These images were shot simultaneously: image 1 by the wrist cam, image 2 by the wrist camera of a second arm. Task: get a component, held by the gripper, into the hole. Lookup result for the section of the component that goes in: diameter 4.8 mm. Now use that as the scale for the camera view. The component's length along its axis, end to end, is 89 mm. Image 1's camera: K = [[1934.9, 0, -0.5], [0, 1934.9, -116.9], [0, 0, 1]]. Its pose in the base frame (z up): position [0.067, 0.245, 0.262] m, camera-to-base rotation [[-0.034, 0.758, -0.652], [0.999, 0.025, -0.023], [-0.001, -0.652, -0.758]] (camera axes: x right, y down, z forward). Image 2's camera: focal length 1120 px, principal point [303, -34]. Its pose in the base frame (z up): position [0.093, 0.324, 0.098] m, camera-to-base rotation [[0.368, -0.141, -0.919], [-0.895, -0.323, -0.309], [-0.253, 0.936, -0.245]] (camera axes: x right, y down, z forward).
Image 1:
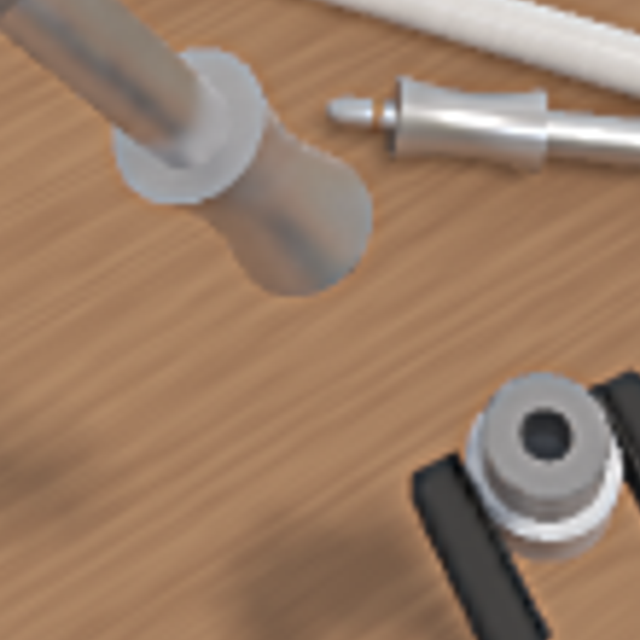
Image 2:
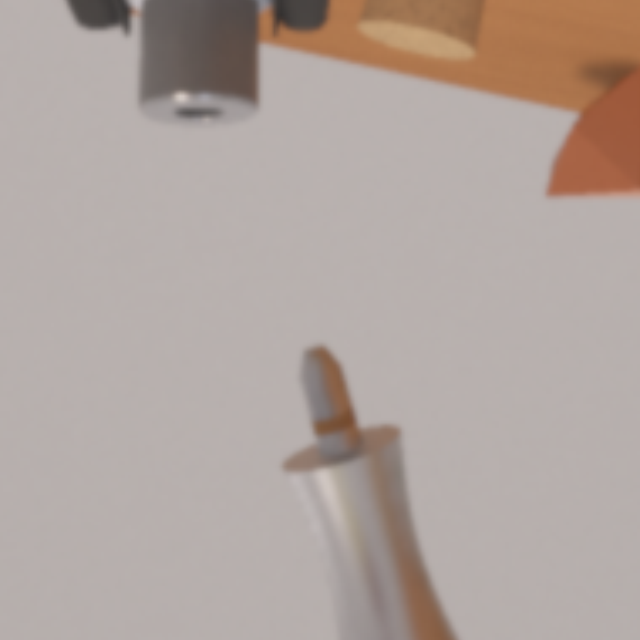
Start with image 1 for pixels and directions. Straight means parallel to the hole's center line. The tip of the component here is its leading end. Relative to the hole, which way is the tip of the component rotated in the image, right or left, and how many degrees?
Right, 18 degrees
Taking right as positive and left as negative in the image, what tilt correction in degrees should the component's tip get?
-18°
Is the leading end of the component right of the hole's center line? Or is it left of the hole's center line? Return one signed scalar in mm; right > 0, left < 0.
-16.6
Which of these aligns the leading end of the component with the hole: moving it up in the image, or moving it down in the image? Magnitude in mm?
11.3 mm down
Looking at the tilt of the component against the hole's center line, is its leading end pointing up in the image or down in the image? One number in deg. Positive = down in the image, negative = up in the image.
3
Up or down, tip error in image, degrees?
Down 3°
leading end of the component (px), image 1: [346, 263]
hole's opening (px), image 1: [545, 434]
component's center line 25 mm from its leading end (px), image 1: [230, 162]
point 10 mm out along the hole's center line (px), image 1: [548, 409]
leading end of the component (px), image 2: [313, 347]
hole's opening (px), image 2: [199, 113]
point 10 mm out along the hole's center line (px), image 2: [197, 215]
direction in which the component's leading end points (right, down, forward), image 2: [-0.28, -0.94, 0.18]
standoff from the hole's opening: 21.7 mm
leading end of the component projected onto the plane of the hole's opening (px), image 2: [308, 145]
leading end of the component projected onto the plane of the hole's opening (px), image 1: [360, 329]
